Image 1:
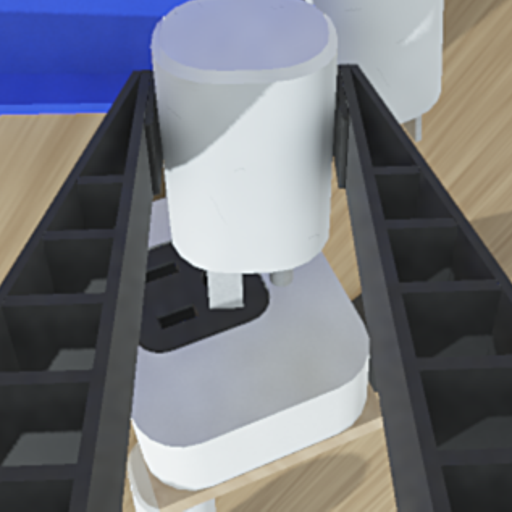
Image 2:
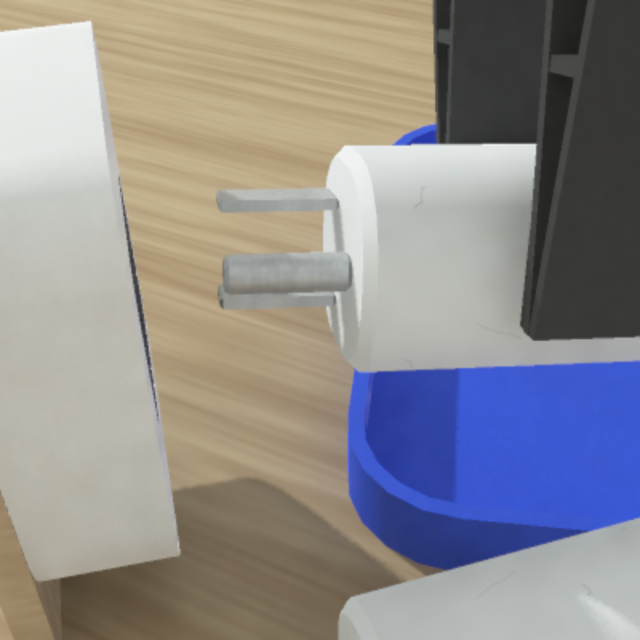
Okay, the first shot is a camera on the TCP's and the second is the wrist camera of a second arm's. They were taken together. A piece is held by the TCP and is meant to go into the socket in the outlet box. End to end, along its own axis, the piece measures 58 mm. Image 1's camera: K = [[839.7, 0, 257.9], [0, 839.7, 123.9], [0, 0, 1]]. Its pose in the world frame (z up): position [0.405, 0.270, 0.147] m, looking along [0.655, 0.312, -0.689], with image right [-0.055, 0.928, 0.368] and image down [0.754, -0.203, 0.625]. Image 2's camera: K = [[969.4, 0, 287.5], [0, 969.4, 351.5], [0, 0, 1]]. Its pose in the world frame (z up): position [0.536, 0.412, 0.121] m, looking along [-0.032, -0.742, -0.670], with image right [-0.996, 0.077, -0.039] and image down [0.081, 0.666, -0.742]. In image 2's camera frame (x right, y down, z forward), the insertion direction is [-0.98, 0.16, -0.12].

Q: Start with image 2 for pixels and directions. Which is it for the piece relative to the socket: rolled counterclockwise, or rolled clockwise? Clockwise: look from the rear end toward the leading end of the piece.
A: Clockwise
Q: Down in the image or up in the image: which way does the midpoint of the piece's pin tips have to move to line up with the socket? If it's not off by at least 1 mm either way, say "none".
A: Down
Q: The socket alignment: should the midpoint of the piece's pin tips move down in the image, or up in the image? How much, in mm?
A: Down, 3.2 mm
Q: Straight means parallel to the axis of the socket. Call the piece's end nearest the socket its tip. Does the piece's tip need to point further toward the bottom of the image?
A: Yes
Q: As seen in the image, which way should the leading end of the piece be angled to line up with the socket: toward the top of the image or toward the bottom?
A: bottom
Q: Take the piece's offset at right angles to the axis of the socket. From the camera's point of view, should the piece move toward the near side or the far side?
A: Toward the far side.
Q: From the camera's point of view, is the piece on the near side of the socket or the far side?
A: The near side.
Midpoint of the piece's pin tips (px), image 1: (252, 280)
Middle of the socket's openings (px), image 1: (191, 285)
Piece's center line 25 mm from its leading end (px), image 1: (249, 187)
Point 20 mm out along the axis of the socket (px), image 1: (179, 226)
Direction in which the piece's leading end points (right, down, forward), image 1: [0.02, 0.80, 0.60]
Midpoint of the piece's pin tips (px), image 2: (220, 260)
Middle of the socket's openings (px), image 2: (138, 298)
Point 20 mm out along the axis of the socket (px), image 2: (280, 276)
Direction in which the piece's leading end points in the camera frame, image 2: [-0.99, 0.04, -0.12]
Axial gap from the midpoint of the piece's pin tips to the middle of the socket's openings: 11.0 mm
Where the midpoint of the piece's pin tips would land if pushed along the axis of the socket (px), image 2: (132, 274)
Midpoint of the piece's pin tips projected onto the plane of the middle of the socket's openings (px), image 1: (255, 311)
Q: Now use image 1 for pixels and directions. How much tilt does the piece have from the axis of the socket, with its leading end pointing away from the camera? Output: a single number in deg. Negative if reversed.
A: -6.3
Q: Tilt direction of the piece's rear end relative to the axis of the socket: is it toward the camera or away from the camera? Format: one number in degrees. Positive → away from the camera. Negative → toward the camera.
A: 6.3
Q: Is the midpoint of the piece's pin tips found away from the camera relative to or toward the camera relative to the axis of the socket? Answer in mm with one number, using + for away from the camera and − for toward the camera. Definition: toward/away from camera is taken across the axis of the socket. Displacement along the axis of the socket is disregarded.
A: -9.4
